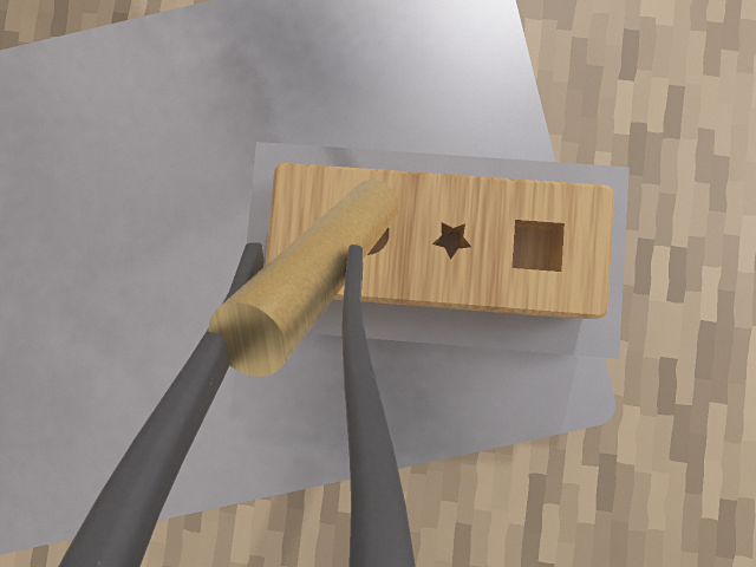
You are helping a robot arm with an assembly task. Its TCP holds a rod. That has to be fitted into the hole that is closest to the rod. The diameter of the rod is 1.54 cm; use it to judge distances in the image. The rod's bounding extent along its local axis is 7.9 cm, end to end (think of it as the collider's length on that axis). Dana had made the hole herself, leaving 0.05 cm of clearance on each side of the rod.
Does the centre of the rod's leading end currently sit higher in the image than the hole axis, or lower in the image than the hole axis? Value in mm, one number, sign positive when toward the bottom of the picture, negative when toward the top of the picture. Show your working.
Tip at (373, 204), hole at (367, 232)
Gap along the axis ≈ 33.4 mm
Pushed straight in, it lands at (377, 223)
Its miss has a component of 9.4 px toward the top of the picture
Scale that way ≈ 2.7 px/mm
Offset = 9.4 / 2.7 = 3.5 mm
=> -3.5
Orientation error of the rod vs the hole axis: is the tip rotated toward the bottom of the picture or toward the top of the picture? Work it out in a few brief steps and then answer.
Tip at (373, 204)
50 mm back along its center line: (310, 272)
If it were straight, that would be at (363, 154)
The difference has a component of 110.2 px toward the bottom of the picture
At about 4.53 px/mm, that's 110.2 / 4.53 = 24.3 mm
Its top leans asin(24.3 / 50) = 29° that way, so its tip points toward the top of the picture
=> up
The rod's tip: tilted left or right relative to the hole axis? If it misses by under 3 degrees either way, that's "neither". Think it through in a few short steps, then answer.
Tip at (373, 204)
50 mm back along its center line: (310, 272)
If it were straight, that would be at (363, 154)
The difference has a component of 56.9 px left
At about 4.56 px/mm, that's 56.9 / 4.56 = 12.5 mm
Its top leans asin(12.5 / 50) = 14° that way, so its tip points right
=> right
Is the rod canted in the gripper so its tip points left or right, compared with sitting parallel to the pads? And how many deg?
right, 15 degrees
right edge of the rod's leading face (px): (398, 206)
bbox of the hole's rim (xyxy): [345, 211, 389, 254]
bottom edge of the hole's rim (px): (367, 255)
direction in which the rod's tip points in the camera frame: [0.28, -0.43, 0.86]
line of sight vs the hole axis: 10 degrees
